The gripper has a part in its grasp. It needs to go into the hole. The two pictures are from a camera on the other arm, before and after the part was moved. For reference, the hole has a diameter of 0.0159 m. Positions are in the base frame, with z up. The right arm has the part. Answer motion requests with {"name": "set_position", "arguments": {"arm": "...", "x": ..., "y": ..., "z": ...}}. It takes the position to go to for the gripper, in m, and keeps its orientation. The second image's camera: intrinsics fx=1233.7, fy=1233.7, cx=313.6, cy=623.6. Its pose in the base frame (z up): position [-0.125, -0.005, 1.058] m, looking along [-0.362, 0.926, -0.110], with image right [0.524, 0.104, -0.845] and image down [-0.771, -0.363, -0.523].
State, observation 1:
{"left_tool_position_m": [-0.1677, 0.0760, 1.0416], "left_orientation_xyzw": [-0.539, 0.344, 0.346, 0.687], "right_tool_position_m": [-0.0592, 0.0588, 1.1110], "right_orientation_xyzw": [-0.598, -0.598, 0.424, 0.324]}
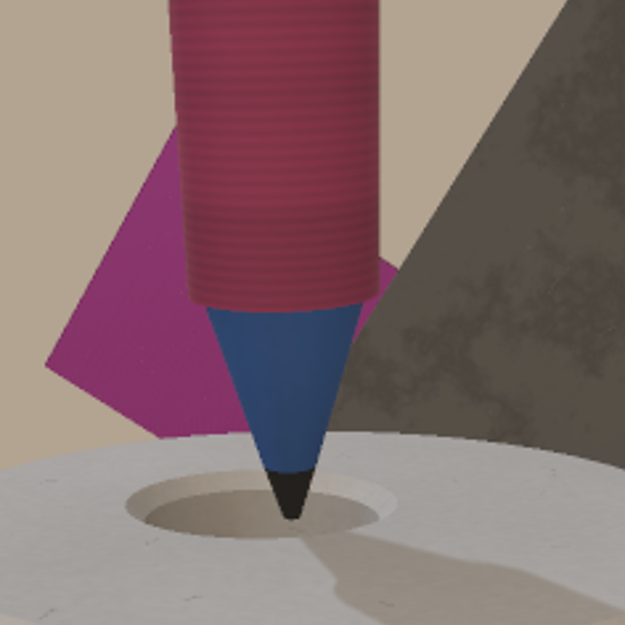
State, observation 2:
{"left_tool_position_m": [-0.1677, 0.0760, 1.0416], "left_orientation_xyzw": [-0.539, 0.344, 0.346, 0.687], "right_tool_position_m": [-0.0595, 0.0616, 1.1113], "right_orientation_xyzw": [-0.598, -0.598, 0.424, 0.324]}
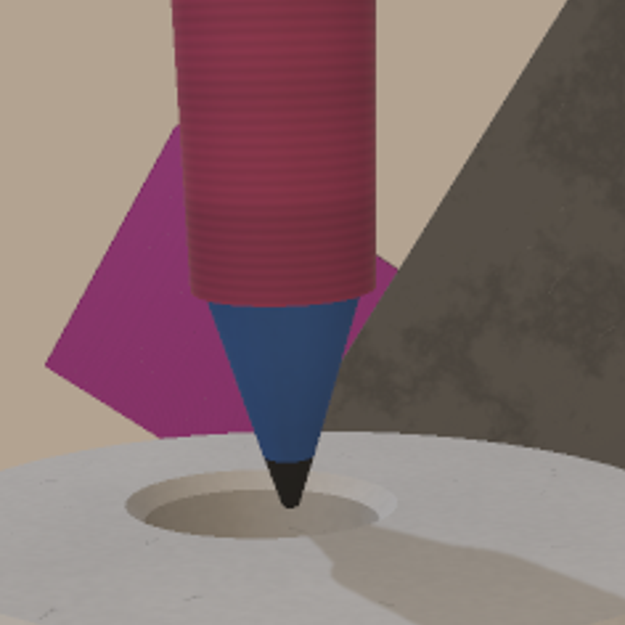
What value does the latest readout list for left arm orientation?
[-0.539, 0.344, 0.346, 0.687]

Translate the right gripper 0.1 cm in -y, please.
{"name": "set_position", "arguments": {"arm": "right", "x": -0.0595, "y": 0.0606, "z": 1.1113}}

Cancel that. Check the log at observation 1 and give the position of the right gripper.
[-0.0592, 0.0588, 1.1110]
